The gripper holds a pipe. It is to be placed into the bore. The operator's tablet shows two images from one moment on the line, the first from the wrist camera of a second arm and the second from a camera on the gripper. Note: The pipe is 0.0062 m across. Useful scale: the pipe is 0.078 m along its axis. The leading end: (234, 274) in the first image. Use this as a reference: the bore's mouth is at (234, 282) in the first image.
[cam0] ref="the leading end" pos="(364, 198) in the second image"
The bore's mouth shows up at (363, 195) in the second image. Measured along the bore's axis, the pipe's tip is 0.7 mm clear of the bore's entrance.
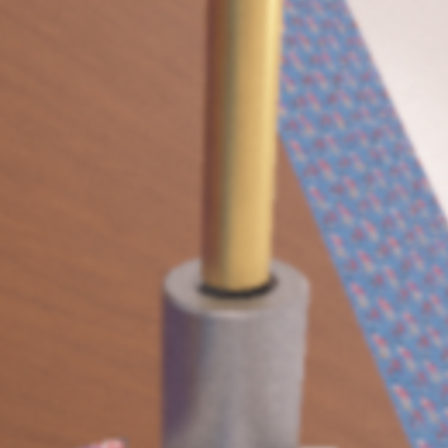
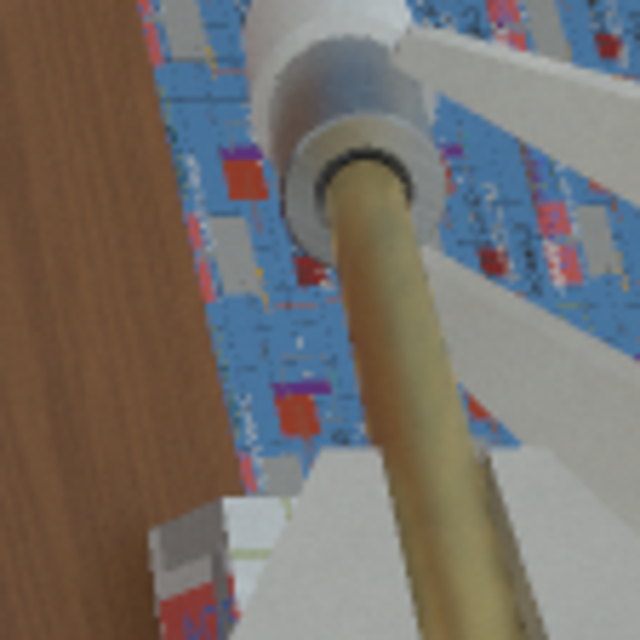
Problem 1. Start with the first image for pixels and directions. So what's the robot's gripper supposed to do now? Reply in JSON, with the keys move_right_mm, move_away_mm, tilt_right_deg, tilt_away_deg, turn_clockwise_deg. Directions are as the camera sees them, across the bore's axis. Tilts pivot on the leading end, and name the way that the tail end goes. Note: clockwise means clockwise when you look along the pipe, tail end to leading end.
{"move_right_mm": 0.0, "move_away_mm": 0.0, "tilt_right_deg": 0, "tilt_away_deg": 0, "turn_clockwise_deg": 0}
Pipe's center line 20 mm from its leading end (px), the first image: (242, 46)
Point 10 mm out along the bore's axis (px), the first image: (238, 174)
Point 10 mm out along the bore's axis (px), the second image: (373, 237)
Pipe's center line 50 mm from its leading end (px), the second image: (425, 464)
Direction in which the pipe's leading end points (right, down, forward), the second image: [0.06, -0.49, 0.87]
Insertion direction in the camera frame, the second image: [0.06, -0.49, 0.87]
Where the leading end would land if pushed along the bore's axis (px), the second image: (363, 195)
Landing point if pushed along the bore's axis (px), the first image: (234, 282)
